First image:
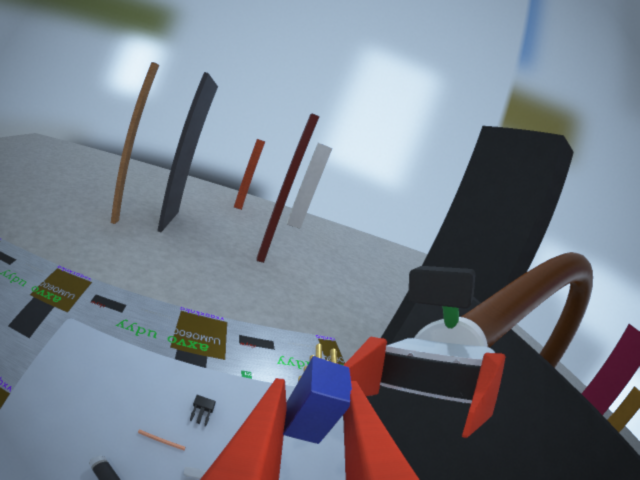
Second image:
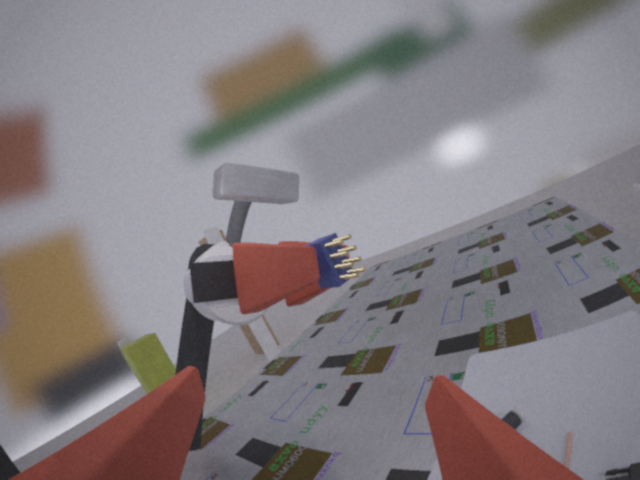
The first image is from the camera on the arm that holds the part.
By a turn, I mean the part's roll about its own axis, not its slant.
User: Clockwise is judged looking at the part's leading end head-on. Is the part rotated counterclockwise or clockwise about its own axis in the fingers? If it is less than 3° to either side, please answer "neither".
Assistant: Counterclockwise
